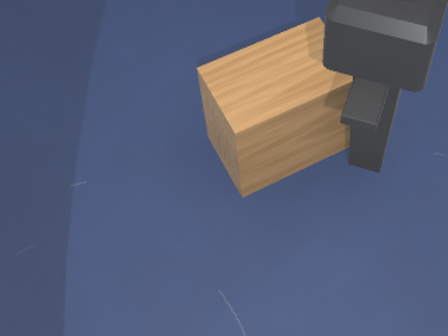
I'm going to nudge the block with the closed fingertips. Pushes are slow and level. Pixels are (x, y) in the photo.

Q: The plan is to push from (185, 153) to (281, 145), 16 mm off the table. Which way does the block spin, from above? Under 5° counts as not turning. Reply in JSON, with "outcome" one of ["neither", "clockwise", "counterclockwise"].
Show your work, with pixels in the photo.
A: In the photo, it goes mostly right.
The center of mass is at (279, 109). Projected to the push's height, it's at (280, 125).
The push's line passes below the center of mass.
Pushing right, below the center of mass, turns it counterclockwise.
Answer: {"outcome": "counterclockwise"}
